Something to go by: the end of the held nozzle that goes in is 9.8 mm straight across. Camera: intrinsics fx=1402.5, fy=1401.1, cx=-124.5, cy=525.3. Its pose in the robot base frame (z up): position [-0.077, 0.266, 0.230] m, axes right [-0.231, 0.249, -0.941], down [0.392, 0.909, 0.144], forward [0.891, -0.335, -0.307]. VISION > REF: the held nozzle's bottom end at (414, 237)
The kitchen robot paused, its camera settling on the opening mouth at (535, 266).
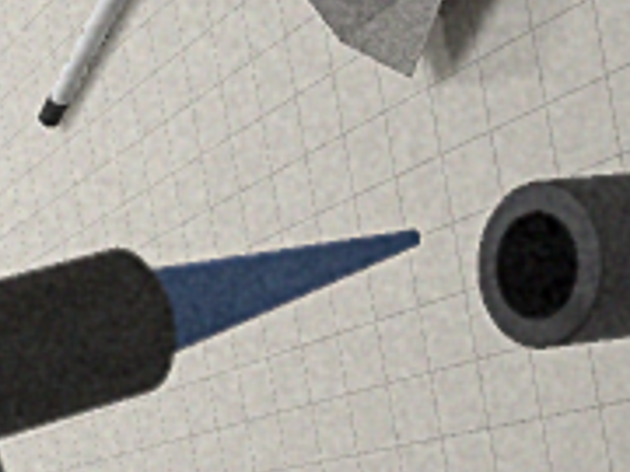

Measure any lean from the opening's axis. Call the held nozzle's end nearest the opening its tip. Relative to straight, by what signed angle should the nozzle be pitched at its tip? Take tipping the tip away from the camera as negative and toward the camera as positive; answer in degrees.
+3.2°
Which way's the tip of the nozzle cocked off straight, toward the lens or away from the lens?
Away
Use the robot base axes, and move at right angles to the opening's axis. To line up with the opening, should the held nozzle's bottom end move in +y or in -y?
+y
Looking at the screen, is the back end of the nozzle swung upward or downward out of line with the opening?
downward
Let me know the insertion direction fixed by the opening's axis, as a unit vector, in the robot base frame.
[0.00, 0.00, -1.00]
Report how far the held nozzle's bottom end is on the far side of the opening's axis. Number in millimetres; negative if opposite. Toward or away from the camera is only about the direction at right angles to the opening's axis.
2.5
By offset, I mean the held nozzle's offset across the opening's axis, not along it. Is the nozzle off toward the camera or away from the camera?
away from the camera
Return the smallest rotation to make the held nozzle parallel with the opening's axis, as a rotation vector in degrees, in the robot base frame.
[9, -1, 0]
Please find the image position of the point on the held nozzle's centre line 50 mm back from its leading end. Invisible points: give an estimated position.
(30, 350)
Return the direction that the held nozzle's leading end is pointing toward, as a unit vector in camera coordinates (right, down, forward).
[0.90, -0.29, 0.33]
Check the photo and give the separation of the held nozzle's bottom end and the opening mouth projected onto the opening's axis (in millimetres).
14.4 mm
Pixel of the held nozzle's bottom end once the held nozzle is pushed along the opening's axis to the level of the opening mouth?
(517, 227)
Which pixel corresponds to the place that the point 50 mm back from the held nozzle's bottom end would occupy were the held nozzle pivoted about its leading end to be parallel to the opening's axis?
(6, 278)
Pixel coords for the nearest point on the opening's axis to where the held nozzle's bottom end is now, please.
(431, 277)
